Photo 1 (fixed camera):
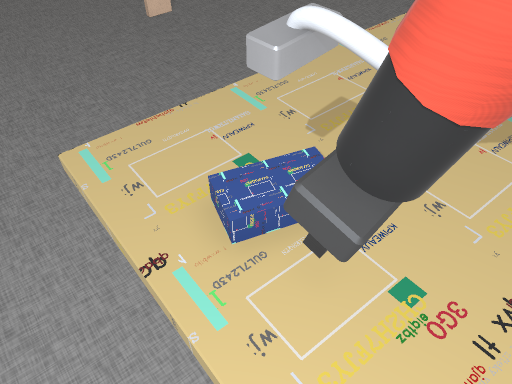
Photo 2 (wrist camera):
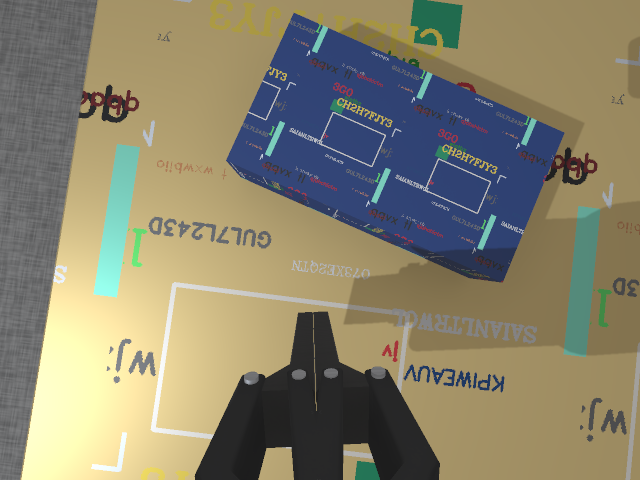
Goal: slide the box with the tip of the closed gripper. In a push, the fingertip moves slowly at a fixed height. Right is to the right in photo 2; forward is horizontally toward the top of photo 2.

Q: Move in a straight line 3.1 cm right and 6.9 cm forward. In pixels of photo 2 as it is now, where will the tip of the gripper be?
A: (381, 181)

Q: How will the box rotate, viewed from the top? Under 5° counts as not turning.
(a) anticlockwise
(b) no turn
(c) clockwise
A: b
